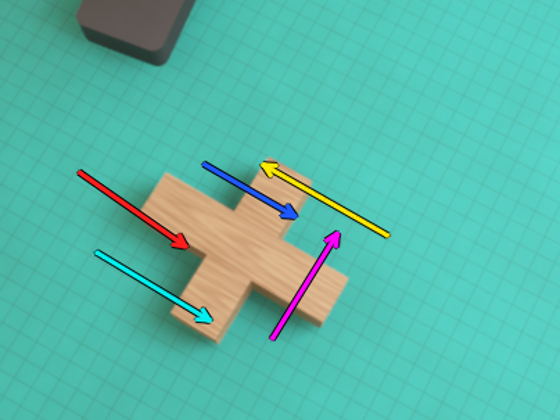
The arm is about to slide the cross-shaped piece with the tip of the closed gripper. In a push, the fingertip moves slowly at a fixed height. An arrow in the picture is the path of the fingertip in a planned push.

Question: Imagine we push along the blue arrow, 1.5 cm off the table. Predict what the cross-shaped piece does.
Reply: It slides, and turns clockwise by about 30° (seen from above).
